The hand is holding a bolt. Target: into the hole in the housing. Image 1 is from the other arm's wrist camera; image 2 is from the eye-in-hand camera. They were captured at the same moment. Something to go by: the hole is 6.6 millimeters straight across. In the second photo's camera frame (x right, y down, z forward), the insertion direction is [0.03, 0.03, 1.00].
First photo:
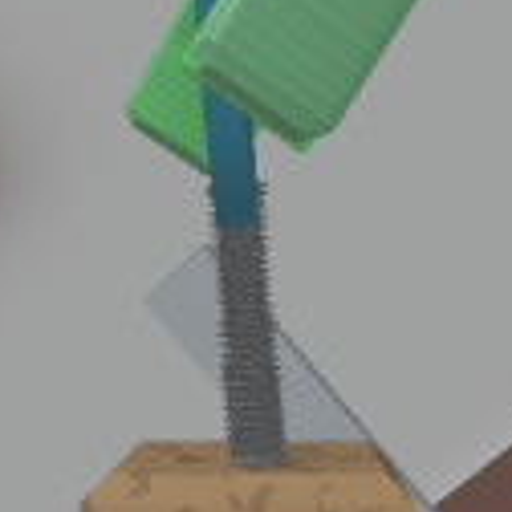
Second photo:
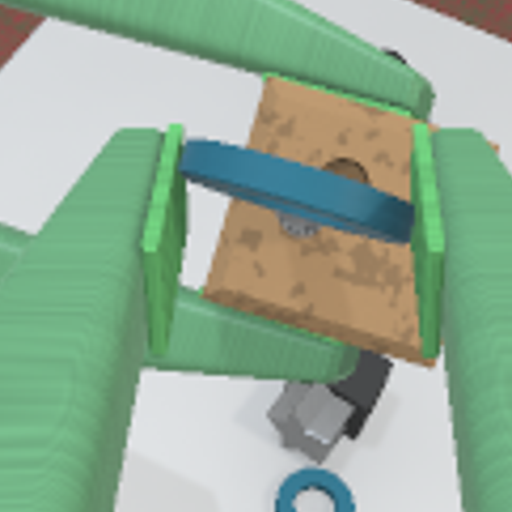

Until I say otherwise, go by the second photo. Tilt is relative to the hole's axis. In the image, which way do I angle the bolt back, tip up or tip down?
Tip up

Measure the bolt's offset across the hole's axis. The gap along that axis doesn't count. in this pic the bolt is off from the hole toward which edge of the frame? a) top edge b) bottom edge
b

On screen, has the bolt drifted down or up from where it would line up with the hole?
Down

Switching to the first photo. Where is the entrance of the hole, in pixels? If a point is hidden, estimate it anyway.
(208, 458)

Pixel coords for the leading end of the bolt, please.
(257, 459)

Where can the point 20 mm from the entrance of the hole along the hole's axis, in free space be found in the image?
(205, 245)

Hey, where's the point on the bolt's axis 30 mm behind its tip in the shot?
(231, 122)

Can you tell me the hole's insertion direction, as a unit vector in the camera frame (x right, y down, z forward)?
[0.00, 0.98, 0.21]

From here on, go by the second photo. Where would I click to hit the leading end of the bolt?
(302, 213)

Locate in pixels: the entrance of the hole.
(343, 184)

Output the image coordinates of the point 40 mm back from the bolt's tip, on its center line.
(295, 186)

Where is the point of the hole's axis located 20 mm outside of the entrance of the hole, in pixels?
(345, 183)

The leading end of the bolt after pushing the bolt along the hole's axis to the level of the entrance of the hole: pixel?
(302, 213)

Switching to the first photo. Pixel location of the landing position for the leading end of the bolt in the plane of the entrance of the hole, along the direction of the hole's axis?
(257, 463)

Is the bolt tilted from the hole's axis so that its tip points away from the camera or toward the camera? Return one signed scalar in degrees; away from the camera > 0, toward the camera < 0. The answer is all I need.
1
